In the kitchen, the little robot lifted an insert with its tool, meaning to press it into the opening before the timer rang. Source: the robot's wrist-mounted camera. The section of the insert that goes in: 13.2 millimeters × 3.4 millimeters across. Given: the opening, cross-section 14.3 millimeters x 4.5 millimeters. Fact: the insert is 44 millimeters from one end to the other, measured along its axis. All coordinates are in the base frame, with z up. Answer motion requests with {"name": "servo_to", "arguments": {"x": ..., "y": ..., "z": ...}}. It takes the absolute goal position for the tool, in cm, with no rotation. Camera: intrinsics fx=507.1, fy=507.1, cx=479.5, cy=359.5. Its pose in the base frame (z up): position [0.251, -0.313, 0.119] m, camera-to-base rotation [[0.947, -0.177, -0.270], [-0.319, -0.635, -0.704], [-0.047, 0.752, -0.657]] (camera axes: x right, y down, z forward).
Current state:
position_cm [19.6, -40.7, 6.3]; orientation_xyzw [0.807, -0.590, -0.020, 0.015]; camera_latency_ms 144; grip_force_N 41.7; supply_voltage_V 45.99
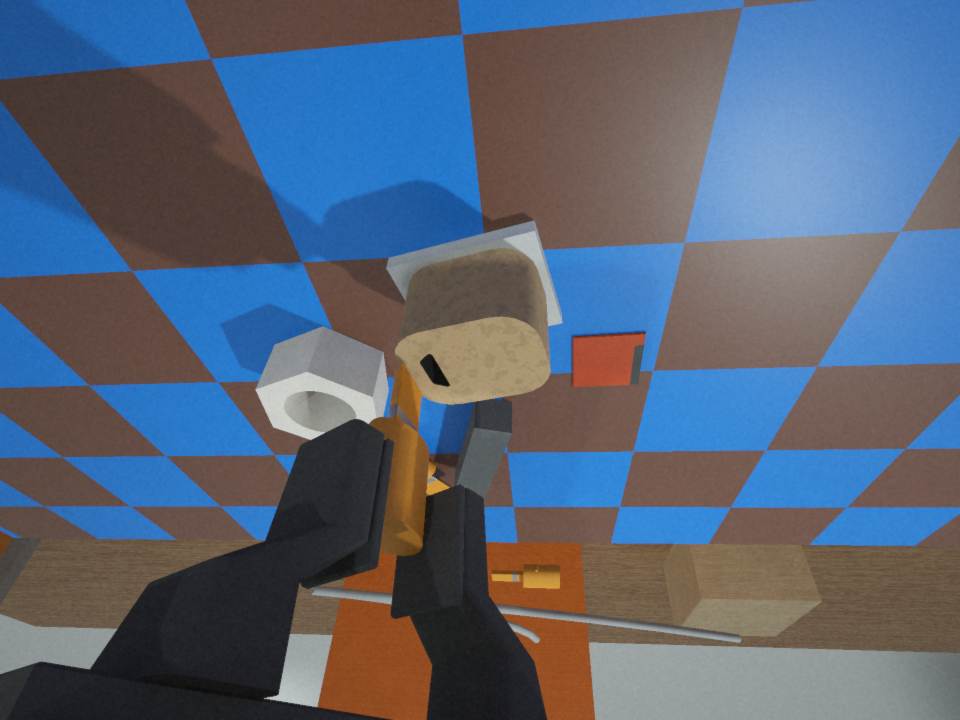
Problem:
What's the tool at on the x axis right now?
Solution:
19.6
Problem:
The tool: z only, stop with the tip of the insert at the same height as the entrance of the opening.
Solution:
{"name": "servo_to", "arguments": {"x": 19.6, "y": -40.7, "z": 6.1}}
